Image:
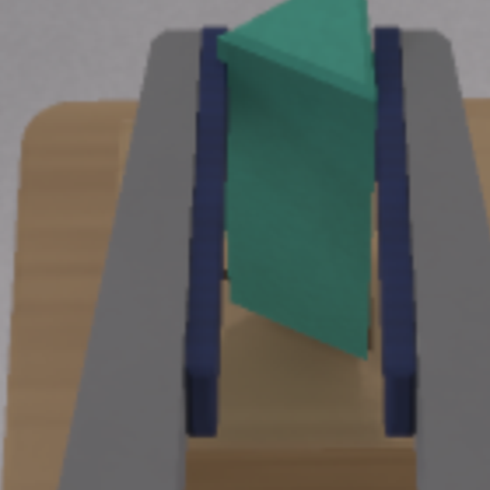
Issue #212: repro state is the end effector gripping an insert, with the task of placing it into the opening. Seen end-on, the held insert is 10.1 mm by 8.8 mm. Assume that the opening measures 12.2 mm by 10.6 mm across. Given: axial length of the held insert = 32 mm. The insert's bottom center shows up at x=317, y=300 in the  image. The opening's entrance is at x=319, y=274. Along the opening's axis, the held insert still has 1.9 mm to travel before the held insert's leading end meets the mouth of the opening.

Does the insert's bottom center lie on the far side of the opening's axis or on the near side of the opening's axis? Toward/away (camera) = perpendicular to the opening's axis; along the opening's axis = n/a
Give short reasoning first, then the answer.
Bottom at x=317, y=300, opening at x=319, y=274
Gap along the axis ≈ 1.9 mm
Pushed straight in, it lands at x=316, y=314
Its miss has a component of 40.5 px to the near side
Scale that way ≈ 12.82 px/mm
Offset = 40.5 / 12.82 = 3.2 mm
Answer: Near side
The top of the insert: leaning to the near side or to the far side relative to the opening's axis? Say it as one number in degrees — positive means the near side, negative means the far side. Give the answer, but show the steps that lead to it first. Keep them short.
If it were straight, the insert would be seen about 30° from end-on
It's seen about 29° from end-on
Its top leans 30 - 29 = 1° to the near side, so its bottom points to the far side
Answer: +1
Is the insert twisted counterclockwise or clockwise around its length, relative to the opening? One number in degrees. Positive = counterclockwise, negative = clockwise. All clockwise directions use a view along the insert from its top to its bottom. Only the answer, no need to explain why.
+3
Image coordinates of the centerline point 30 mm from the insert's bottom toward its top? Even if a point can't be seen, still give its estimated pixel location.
x=318, y=45
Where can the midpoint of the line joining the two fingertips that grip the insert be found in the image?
x=300, y=56
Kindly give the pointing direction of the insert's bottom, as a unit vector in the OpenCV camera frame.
[0.00, 0.54, 0.84]
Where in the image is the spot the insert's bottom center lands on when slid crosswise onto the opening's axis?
x=319, y=260
